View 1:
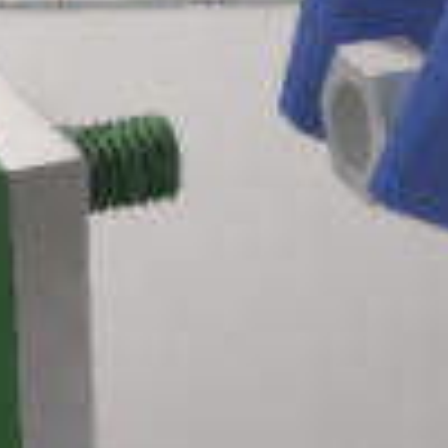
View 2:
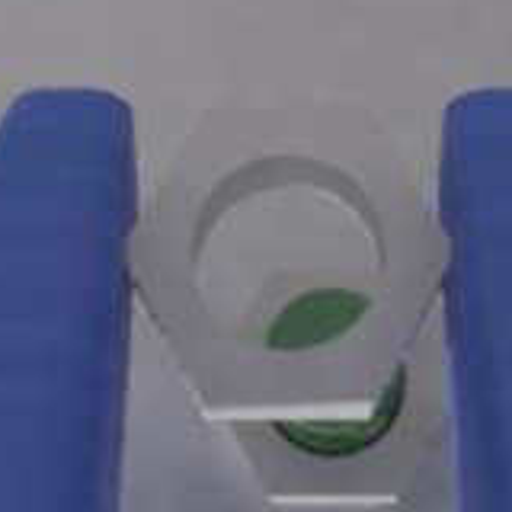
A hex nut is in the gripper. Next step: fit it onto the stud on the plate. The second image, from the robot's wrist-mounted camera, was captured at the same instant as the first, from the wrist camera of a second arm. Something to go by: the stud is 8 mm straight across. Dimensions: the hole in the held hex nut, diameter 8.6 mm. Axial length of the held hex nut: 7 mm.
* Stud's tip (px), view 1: [165, 155]
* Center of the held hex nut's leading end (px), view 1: [350, 126]
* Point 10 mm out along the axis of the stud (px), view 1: [269, 136]
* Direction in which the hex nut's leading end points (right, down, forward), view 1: [-0.92, 0.17, -0.34]
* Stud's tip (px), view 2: [330, 359]
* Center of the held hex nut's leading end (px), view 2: [288, 278]
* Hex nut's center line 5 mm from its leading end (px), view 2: [288, 258]
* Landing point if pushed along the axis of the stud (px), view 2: [299, 333]
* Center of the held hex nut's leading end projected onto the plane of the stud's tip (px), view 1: [158, 163]
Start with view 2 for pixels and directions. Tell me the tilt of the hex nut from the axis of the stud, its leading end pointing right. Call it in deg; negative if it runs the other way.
-2
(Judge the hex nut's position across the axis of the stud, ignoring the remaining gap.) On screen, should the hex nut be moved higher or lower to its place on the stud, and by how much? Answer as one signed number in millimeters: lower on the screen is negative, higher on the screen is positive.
-1 mm
